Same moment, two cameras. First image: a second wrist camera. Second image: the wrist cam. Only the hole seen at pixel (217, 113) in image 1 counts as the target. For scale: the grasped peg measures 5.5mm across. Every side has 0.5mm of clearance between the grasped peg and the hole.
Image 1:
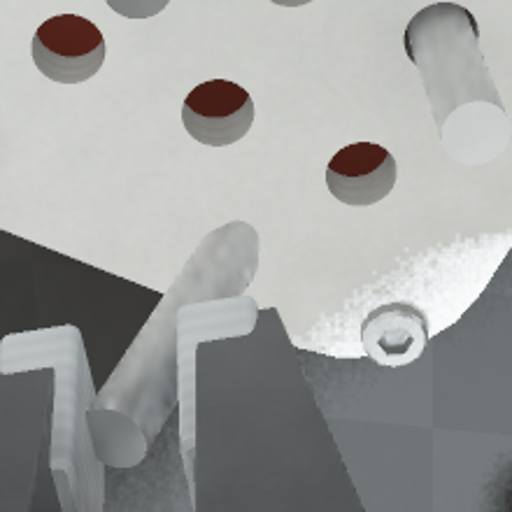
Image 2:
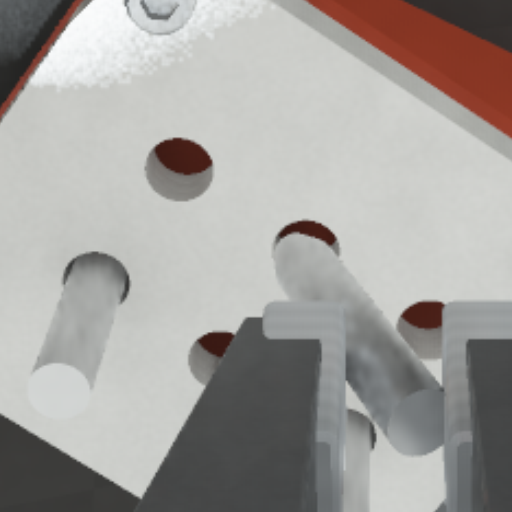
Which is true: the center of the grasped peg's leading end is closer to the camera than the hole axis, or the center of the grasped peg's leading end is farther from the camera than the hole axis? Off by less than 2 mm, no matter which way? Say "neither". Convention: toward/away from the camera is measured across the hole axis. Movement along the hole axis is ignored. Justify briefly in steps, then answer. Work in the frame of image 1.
Image 1: leading end at [240, 237], hole at [217, 113]
Image 2: leading end at [292, 250], hole at [306, 251]
Let g be the gap along the axis, d the offset away from image 1's camera, and s the offset to the right in image 1
s ≈ 1.0 mm
In image 1 it looks 10.6 mm out along the axis: 0.42 g + 0.91 d - 0.01 s = 10.6
In image 2 it looks 0.1 mm out along the axis: 0.46 g - 0.89 d + 0.02 s = 0.1
Solving: g = 12.0 mm, d = 6.1 mm
So: Farther

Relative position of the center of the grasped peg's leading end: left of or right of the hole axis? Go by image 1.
Right

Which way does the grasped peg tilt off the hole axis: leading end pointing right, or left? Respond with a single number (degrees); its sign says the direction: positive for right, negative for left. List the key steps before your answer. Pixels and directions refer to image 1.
Leading end at [240, 237]
20 mm back along its center line: [156, 369]
If it were straight, that would be at [252, 363]
The difference has a component of 96.8 px left
At about 12.99 px/mm, that's 96.8 / 12.99 = 7.5 mm
Its rear end leans asin(7.5 / 20) = 22° that way, so its leading end points right
So: 22

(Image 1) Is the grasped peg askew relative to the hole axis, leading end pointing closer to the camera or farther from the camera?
Closer
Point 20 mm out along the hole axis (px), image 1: [226, 218]
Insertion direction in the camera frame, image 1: [0.00, -0.55, 0.83]
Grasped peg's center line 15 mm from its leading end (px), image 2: [353, 331]
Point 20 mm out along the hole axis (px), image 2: [294, 361]
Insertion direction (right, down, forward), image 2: [0.02, -0.28, 0.96]
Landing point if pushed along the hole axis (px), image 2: [299, 191]
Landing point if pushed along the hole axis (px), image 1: [234, 173]

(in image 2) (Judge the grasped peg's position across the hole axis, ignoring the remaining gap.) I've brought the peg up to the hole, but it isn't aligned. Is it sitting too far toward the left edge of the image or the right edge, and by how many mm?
The left edge, 1.2 mm

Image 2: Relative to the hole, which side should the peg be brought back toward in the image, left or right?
Right

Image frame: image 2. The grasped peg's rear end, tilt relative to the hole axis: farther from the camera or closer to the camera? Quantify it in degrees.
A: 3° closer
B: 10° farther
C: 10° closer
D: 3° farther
A

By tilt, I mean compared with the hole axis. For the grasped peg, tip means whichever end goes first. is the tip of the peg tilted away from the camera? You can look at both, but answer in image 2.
yes

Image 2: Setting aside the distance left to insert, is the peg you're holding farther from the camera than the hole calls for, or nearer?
Nearer
